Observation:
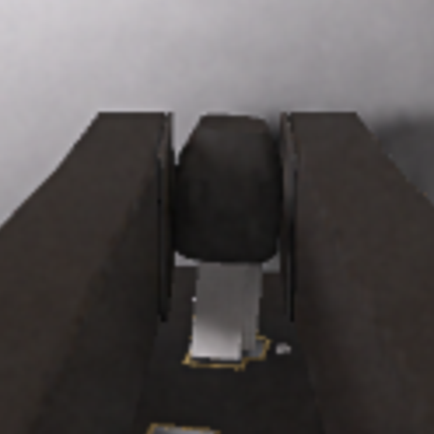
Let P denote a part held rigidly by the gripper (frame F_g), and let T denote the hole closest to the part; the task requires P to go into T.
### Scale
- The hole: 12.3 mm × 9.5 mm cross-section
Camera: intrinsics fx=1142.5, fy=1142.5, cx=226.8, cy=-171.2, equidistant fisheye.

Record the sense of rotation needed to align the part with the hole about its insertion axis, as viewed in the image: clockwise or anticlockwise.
clockwise
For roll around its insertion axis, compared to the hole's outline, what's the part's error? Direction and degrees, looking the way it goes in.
Counterclockwise 10.1°
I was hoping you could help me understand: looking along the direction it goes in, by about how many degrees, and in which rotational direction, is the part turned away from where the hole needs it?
10.1° counterclockwise
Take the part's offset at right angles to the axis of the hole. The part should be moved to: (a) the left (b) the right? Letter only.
b
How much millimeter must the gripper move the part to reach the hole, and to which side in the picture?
1.0 mm to the right
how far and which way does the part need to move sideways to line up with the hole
1.0 mm right
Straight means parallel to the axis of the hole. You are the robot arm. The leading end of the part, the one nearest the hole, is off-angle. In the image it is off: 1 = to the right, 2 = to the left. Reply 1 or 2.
2
